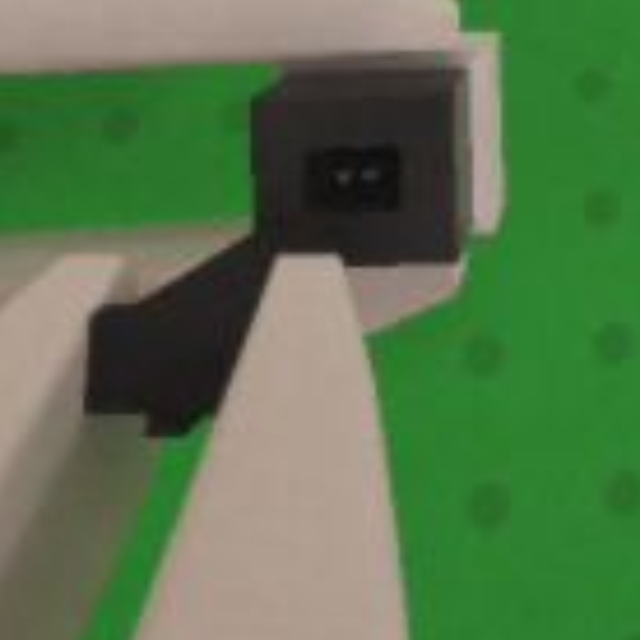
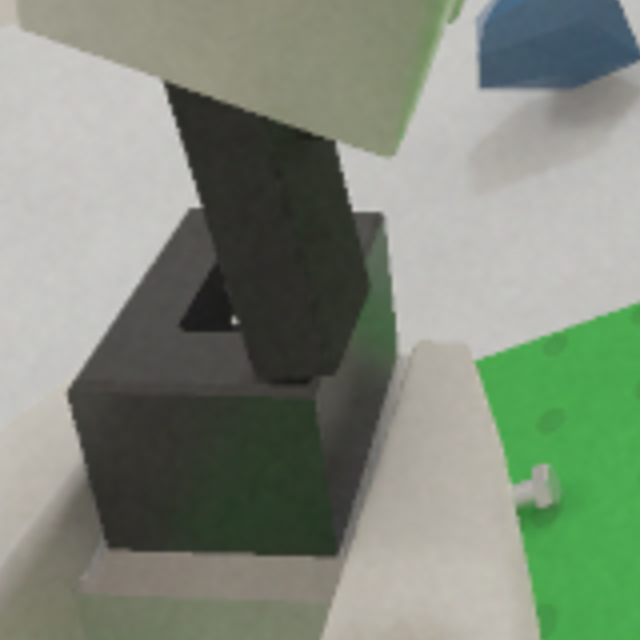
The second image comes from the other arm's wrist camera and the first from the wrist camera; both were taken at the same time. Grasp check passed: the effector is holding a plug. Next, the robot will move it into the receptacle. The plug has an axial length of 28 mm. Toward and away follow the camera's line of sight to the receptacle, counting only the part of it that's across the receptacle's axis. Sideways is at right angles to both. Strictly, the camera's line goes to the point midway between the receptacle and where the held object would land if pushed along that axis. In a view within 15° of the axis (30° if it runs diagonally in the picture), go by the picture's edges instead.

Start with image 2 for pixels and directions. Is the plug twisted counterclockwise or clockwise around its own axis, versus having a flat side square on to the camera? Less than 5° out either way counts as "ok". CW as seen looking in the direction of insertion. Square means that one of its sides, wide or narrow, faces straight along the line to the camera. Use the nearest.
clockwise
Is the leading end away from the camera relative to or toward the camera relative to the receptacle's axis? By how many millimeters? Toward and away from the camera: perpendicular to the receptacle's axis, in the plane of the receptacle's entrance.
6 mm toward
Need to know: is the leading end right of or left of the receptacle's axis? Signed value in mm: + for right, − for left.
3
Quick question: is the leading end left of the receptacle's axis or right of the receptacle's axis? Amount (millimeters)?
3 mm right
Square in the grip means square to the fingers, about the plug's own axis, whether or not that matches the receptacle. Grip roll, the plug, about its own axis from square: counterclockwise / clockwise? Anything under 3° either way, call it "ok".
ok
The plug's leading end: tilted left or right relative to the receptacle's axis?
right
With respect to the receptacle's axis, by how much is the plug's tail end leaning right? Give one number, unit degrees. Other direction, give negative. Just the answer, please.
-6
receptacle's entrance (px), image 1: [352, 180]
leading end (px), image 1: [300, 259]
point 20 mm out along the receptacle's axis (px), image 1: [284, 261]
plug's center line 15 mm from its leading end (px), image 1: [239, 307]
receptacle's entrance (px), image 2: [242, 286]
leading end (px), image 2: [316, 332]
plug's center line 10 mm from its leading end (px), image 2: [274, 178]
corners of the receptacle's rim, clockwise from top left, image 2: [224, 245], [303, 247], [262, 333], [174, 331]
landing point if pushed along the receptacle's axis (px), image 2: [317, 338]
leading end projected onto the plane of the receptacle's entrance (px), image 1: [301, 258]
